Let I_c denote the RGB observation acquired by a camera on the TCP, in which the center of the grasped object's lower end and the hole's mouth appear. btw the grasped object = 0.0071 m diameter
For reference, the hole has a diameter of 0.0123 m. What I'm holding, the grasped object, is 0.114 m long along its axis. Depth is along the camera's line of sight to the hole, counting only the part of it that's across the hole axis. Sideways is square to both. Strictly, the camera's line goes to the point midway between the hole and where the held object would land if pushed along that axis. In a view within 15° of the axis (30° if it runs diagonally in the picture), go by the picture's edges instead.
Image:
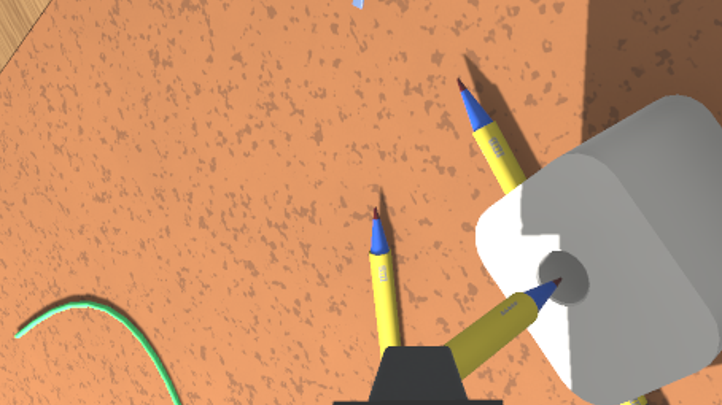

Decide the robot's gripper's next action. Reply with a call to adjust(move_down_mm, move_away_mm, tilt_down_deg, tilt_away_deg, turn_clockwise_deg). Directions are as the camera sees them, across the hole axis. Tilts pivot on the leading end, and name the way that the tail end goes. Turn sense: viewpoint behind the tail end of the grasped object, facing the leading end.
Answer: adjust(0.0, 0.0, 0, 0, 0)
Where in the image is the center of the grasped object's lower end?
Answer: [560, 278]
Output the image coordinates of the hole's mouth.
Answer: [561, 278]
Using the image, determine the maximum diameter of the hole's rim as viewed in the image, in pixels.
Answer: 58
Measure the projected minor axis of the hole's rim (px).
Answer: 44
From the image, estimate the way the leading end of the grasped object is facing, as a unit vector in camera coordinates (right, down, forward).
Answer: [0.61, -0.35, 0.71]
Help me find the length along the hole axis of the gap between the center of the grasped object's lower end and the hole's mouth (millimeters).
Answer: 0.4
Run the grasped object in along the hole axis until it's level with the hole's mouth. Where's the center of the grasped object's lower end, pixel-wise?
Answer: [561, 278]
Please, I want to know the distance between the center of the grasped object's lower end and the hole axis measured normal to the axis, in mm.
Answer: 0.0
